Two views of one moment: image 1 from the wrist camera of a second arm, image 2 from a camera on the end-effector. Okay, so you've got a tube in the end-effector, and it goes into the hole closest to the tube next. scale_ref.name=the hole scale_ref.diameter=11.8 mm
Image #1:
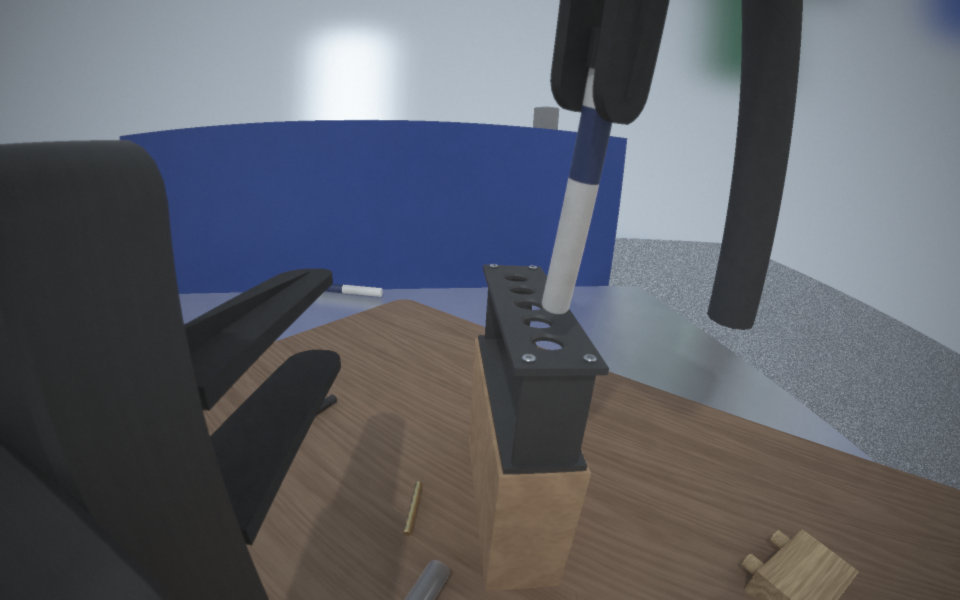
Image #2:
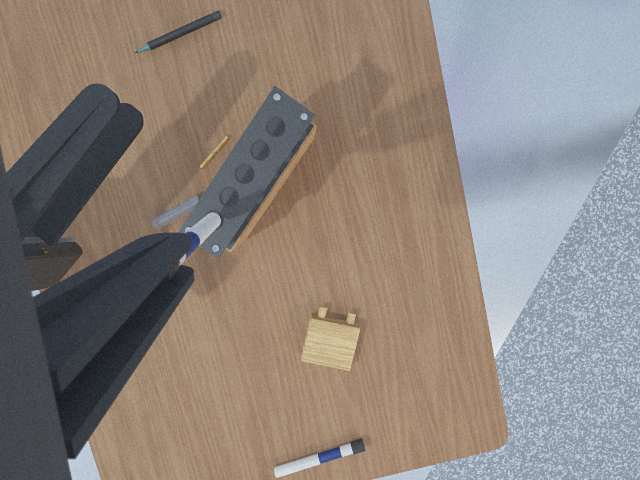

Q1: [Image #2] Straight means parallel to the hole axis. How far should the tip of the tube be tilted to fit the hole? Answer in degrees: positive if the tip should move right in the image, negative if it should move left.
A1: -2°
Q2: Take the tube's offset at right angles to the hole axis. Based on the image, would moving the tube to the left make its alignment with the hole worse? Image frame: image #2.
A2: No
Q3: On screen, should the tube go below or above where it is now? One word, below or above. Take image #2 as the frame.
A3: below
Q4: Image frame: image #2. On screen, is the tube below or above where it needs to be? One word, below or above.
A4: above
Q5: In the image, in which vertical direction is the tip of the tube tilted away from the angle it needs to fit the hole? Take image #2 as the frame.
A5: Up
